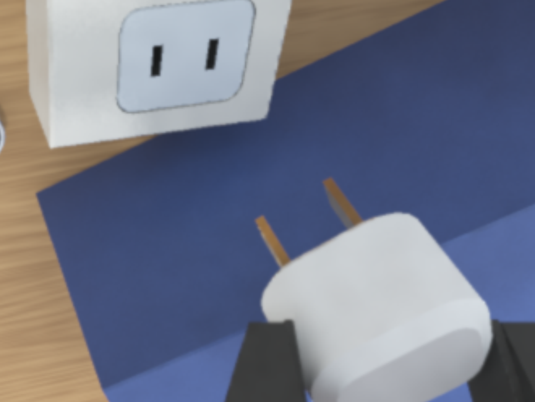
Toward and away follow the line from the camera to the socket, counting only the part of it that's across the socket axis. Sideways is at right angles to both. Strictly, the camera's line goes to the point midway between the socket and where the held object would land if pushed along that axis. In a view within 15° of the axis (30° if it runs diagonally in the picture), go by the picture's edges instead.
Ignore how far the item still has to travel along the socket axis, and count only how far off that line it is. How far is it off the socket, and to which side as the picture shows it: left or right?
2.2 mm to the right
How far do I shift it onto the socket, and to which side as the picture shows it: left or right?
2.2 mm to the left
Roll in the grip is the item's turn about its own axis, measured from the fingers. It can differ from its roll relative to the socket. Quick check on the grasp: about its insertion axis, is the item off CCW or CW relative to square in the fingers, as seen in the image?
CCW
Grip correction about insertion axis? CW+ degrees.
+28°
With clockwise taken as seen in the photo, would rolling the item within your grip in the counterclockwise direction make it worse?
Yes
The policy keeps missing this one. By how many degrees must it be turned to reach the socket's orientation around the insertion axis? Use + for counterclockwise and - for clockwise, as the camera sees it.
-29°
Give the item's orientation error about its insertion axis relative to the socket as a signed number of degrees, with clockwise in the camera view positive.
-29°
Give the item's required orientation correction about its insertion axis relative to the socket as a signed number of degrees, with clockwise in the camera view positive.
29°
